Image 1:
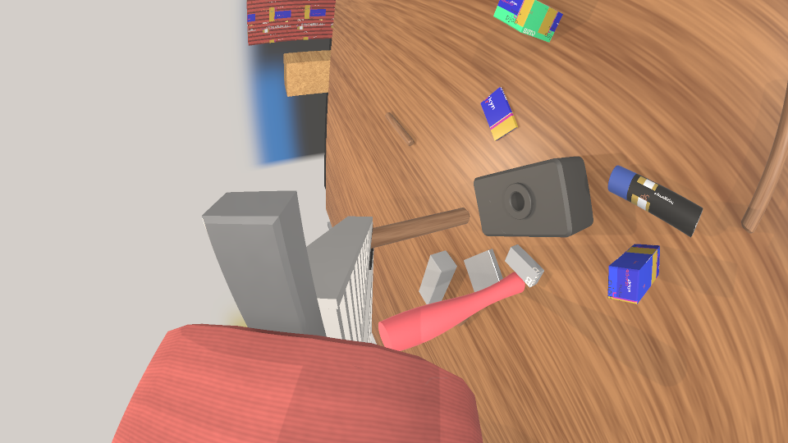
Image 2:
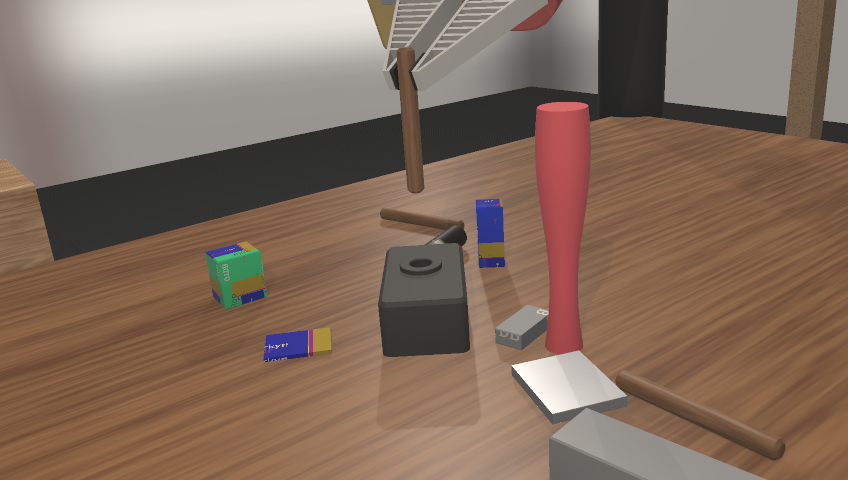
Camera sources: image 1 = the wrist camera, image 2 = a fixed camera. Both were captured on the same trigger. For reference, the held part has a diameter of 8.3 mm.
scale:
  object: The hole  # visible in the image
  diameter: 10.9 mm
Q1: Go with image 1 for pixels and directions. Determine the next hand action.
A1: It's lined up and straight, so push it straight in.
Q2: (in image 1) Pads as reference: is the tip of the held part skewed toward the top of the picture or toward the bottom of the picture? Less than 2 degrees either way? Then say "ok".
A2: ok
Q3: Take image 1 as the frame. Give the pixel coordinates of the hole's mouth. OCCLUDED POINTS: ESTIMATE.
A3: x=516, y=201
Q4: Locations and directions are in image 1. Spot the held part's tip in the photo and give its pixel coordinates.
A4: x=466, y=215
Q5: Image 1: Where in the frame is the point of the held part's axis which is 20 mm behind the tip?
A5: x=432, y=223
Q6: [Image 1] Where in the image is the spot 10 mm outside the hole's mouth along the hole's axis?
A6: x=505, y=204
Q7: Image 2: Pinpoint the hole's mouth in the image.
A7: x=420, y=262
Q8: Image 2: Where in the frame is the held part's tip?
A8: x=416, y=191
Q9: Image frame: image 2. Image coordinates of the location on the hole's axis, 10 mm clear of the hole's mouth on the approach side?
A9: x=419, y=244
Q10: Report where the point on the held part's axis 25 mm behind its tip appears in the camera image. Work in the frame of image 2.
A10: x=412, y=141
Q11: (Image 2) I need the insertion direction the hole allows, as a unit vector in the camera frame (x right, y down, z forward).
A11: [0.07, 0.94, 0.34]
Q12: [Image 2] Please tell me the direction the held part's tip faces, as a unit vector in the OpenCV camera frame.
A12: [0.07, 0.94, 0.34]
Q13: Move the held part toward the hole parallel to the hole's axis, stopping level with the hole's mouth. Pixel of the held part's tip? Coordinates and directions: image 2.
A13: x=421, y=263
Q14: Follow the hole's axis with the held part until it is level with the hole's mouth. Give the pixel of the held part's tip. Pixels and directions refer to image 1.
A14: x=515, y=202
